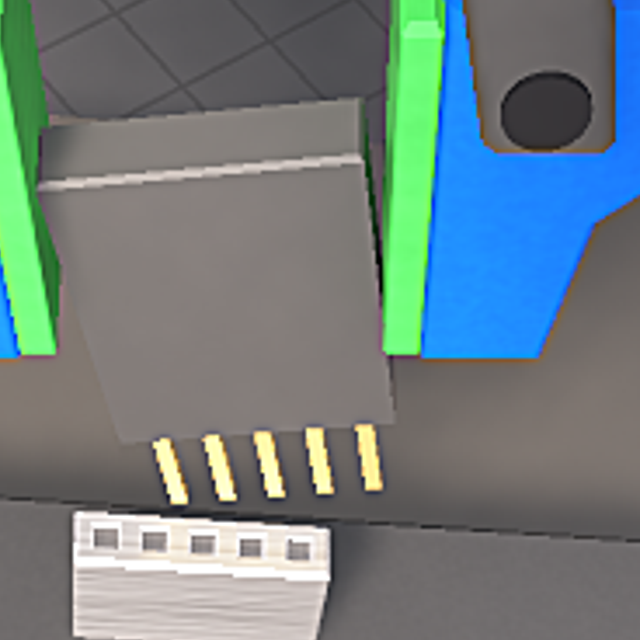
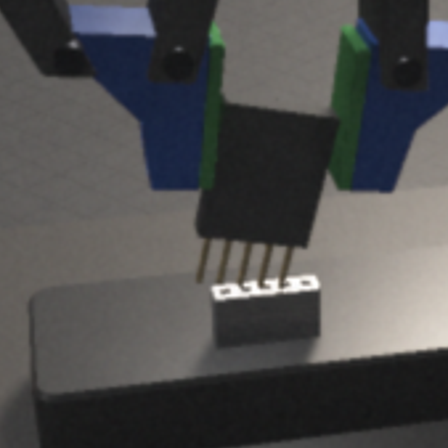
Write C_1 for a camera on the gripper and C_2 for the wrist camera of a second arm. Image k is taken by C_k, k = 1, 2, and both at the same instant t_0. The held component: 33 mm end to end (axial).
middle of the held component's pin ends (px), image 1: (276, 489)
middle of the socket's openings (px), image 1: (203, 542)
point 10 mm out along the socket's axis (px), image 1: (212, 457)
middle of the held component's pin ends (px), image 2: (239, 285)
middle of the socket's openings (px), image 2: (265, 287)
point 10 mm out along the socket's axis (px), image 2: (265, 236)
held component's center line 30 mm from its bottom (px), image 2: (278, 121)
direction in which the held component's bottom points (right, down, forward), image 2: [-0.23, 0.86, 0.46]
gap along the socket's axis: 3 mm
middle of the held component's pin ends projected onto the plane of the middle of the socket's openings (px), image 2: (239, 299)
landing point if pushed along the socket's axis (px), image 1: (272, 512)
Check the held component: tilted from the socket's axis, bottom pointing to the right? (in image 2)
no
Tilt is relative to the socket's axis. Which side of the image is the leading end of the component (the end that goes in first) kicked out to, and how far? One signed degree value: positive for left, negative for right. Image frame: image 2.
13°
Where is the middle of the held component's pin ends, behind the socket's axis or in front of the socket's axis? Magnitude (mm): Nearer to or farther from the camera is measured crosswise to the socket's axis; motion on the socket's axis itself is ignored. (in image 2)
in front, 4 mm
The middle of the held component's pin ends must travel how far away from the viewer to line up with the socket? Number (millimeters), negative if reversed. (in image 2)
4
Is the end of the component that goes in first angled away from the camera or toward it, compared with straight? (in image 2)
toward
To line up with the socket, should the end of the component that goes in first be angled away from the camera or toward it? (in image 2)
away
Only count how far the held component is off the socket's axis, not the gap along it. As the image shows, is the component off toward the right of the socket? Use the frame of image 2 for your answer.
No
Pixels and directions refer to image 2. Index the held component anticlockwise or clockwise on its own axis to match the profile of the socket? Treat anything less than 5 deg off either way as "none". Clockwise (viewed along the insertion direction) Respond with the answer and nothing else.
none
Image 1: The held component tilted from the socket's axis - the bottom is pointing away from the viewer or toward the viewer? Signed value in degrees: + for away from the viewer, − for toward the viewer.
2
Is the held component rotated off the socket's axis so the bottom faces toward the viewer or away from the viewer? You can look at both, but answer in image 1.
away
